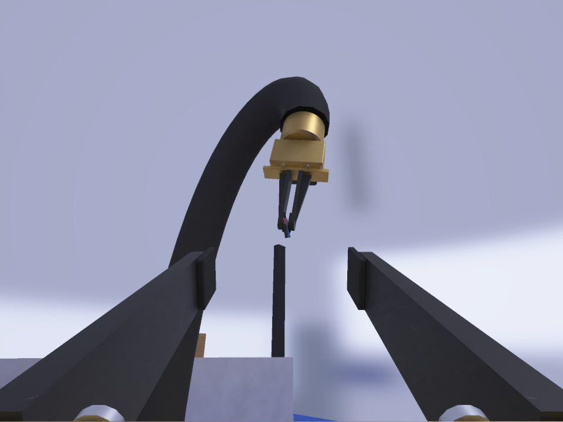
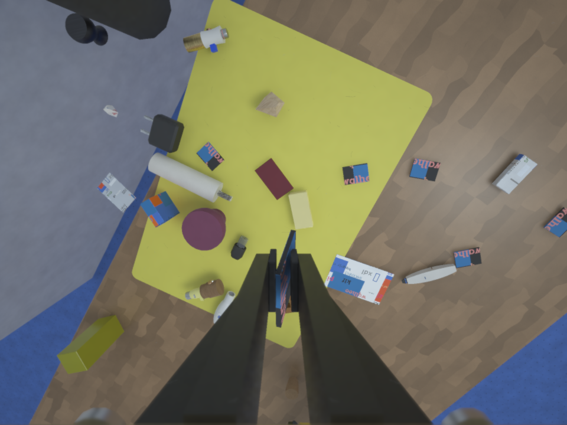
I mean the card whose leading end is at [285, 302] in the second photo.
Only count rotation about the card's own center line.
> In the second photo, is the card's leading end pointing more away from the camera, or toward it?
Away

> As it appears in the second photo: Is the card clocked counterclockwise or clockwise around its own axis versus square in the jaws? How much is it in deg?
14 degrees clockwise

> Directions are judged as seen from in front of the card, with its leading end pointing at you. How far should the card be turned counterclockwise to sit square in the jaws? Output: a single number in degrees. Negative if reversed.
-14
